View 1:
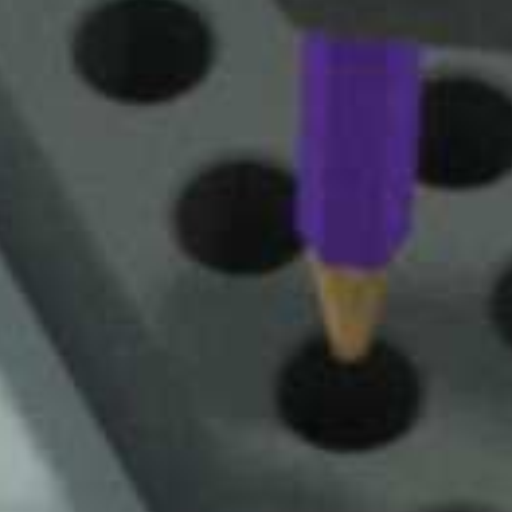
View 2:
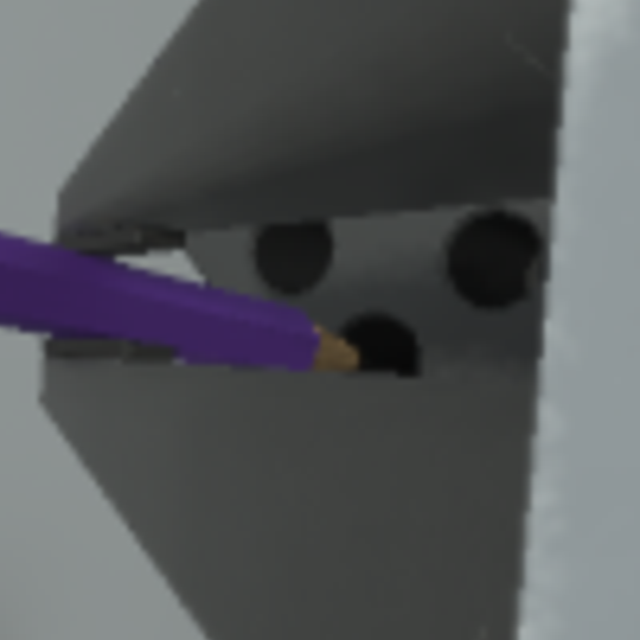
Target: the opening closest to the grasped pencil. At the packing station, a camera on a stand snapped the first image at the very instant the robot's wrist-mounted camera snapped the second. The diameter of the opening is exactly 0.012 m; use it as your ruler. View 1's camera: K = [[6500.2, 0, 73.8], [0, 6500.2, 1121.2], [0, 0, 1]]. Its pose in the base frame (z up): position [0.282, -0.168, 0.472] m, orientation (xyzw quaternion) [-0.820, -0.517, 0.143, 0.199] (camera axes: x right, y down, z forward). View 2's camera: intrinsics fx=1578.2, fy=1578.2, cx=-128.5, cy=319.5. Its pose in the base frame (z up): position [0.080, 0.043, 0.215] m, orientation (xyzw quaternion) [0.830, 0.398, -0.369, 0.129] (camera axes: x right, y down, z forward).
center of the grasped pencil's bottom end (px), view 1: (348, 382)
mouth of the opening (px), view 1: (349, 388)
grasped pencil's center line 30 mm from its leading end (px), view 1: (357, 149)
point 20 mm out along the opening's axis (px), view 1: (351, 244)
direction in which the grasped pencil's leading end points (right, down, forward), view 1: [0.01, 0.52, 0.86]
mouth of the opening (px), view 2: (373, 362)
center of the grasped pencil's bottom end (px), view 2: (369, 363)
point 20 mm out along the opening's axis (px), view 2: (291, 352)
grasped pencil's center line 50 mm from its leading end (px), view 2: (140, 311)
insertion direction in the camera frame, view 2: [0.72, 0.08, 0.69]
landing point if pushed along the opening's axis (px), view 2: (373, 364)
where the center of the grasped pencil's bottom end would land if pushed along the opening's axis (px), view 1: (348, 390)
